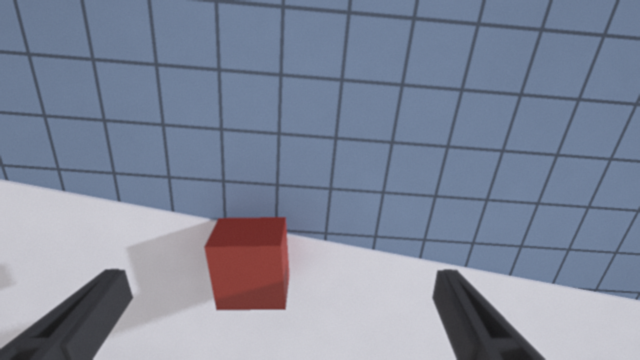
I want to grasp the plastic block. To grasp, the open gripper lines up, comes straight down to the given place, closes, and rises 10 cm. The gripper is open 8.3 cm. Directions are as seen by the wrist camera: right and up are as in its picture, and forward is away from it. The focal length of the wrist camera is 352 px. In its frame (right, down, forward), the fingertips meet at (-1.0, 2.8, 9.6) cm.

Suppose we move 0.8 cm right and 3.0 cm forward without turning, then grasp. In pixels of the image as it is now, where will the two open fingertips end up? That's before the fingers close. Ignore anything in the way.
(197, 259) and (430, 260)

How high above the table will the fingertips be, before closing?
0.4 cm

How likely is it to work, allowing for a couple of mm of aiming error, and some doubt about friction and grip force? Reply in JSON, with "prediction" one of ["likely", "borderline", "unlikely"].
{"prediction": "likely"}
